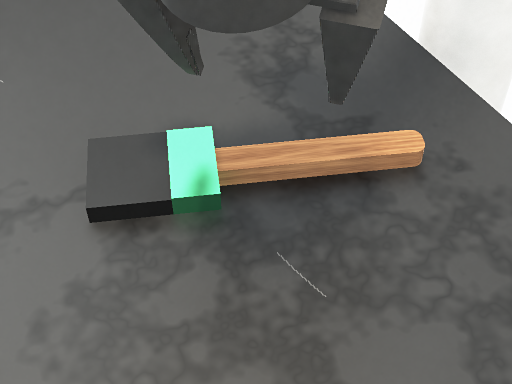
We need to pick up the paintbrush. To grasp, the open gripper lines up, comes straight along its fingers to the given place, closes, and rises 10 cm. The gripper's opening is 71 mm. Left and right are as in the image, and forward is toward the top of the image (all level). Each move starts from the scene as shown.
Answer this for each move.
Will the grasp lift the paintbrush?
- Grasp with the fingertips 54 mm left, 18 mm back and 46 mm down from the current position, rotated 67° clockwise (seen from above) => Yes.
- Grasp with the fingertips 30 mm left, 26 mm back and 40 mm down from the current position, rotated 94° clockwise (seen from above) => No.
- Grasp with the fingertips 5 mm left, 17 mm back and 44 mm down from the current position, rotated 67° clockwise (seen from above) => Yes.
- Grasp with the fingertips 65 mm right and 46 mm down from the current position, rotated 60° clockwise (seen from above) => Yes.
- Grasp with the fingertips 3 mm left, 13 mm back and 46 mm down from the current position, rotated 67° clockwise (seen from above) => Yes.
